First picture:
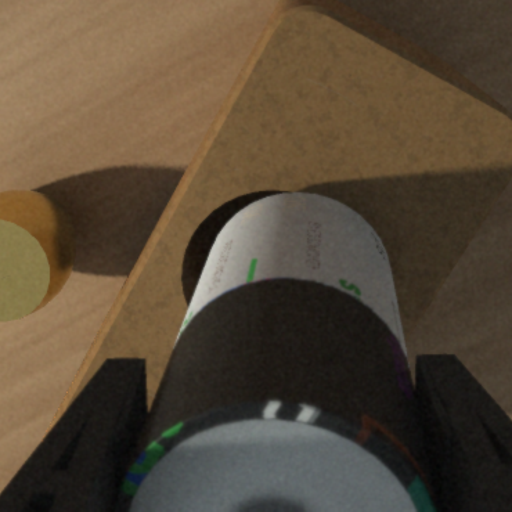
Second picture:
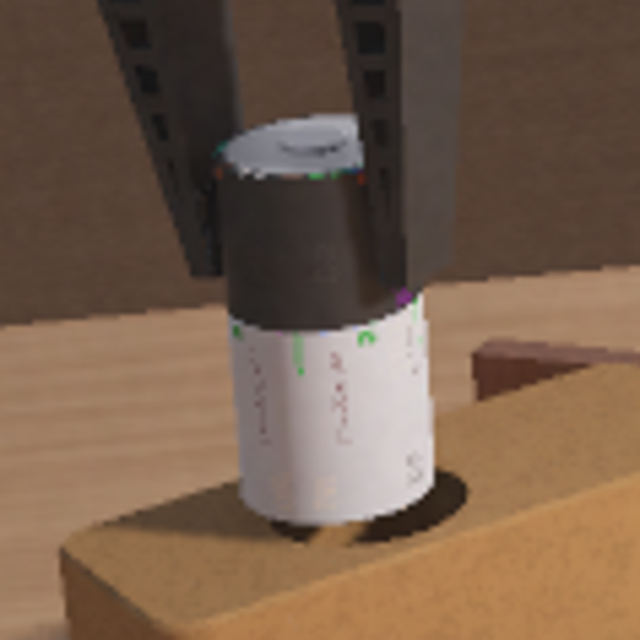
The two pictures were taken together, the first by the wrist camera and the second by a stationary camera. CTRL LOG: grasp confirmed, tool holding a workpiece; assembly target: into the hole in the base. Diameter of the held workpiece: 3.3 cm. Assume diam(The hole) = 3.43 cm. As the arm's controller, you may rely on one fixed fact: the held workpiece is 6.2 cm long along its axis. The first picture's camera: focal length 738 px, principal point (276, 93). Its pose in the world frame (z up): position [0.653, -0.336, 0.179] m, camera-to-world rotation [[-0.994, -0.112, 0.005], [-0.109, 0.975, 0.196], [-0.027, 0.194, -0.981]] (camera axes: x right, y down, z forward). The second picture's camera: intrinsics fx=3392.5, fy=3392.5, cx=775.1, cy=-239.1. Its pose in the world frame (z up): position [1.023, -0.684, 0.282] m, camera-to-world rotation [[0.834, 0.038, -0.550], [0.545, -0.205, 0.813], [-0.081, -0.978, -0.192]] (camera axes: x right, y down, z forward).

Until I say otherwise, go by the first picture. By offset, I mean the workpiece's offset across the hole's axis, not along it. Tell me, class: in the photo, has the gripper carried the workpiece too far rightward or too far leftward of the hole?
It has carried it too far rightward.
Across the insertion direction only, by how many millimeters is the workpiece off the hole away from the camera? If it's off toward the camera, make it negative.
-1.8 mm
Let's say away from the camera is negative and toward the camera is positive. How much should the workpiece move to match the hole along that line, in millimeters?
-1.8 mm
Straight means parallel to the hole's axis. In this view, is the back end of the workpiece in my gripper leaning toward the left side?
Yes
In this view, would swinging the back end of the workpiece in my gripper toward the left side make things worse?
Yes
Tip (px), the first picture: (298, 279)
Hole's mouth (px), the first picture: (273, 278)
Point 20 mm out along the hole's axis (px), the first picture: (270, 334)
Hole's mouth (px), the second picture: (368, 504)
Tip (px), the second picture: (338, 484)
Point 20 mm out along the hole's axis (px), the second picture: (356, 394)
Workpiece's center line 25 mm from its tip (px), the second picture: (328, 347)
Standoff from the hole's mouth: 3.8 mm
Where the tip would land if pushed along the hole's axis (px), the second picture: (341, 505)
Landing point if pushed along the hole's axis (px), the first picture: (298, 270)
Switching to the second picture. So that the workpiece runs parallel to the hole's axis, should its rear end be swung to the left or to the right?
Left
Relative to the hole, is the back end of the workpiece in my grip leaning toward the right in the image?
Yes
